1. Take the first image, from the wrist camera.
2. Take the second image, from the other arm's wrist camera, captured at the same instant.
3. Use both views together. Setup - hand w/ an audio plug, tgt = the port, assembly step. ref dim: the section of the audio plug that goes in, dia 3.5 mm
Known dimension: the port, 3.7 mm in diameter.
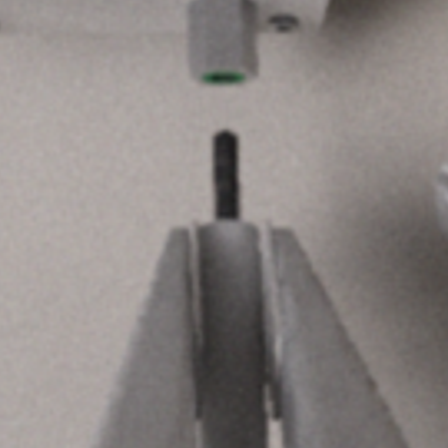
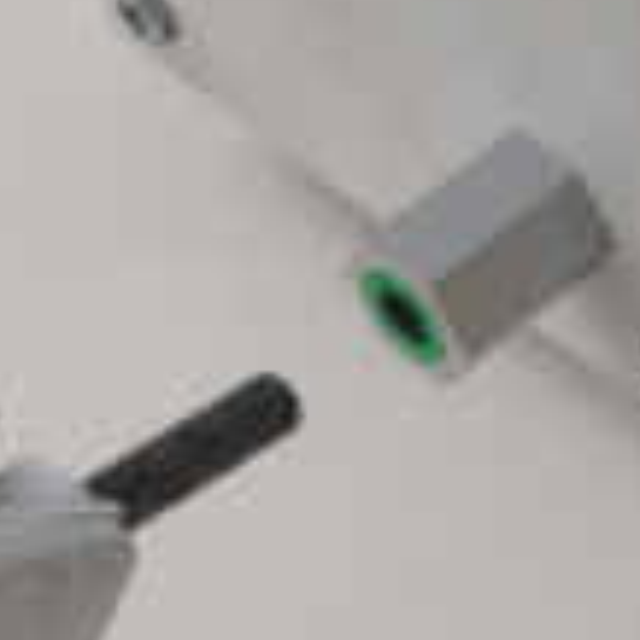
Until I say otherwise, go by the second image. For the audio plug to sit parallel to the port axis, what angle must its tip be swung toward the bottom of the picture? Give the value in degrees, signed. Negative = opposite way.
-6
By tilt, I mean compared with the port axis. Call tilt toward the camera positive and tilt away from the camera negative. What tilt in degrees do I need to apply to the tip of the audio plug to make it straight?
+8°
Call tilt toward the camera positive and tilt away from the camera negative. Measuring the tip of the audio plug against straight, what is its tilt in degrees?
-8°
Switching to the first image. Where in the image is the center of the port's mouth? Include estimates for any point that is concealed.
(223, 77)
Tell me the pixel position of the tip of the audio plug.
(225, 133)
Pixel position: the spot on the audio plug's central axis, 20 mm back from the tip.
(229, 276)
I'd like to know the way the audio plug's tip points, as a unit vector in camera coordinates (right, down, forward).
[0.00, -0.87, 0.49]
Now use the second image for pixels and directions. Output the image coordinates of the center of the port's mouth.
(403, 316)
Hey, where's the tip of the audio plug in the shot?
(285, 397)
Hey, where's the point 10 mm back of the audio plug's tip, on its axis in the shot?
(132, 491)
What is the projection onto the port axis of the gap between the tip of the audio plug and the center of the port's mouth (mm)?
8
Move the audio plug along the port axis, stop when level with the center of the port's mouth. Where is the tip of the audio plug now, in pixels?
(402, 306)
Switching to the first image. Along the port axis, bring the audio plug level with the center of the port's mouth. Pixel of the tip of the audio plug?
(224, 75)
